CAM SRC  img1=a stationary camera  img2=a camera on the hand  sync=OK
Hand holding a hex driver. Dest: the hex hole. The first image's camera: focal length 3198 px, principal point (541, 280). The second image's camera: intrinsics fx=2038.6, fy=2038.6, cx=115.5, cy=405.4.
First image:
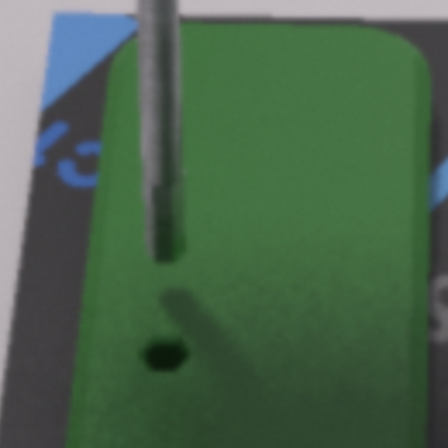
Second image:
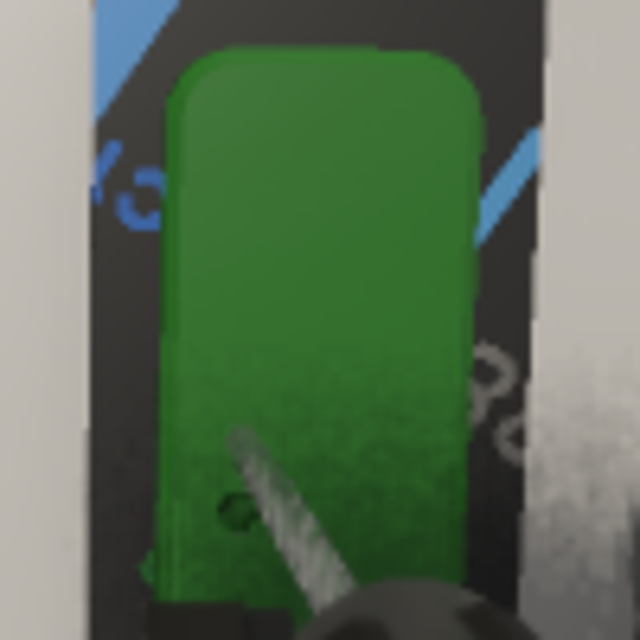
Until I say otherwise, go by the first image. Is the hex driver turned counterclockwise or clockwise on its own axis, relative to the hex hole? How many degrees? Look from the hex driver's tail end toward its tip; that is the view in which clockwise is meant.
Unclear from this view: probably between 17° clockwise and 12° counterclockwise. A closer look or another angle would help.

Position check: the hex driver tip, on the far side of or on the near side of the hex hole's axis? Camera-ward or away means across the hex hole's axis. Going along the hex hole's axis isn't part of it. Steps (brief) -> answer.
The first image: tip at (165, 252), hex hole at (164, 354)
The second image: tip at (242, 441), hex hole at (238, 513)
Let g be the gap along the axis, d the offset away from the first image's camera, and s the offset to the right in the first image
s ≈ 0.7 mm
In the first image it looks 9.1 mm out along the axis: 0.68 g + 0.73 d = 9.1
In the second image it looks -6.4 mm out along the axis: 0.24 g - 0.93 d + 0.28 s = -6.4
Solving: g = 4.5 mm, d = 8.3 mm
Answer: far side
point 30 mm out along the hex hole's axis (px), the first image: (148, 106)
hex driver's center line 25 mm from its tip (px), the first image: (159, 44)
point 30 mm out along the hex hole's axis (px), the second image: (269, 588)
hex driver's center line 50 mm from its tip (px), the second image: (317, 566)
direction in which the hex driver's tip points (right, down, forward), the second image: [-0.05, -0.17, 0.98]
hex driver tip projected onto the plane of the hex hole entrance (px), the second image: (238, 433)
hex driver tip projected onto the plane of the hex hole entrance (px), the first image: (168, 288)

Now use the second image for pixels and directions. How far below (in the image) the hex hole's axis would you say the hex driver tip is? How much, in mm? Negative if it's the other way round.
-8.2
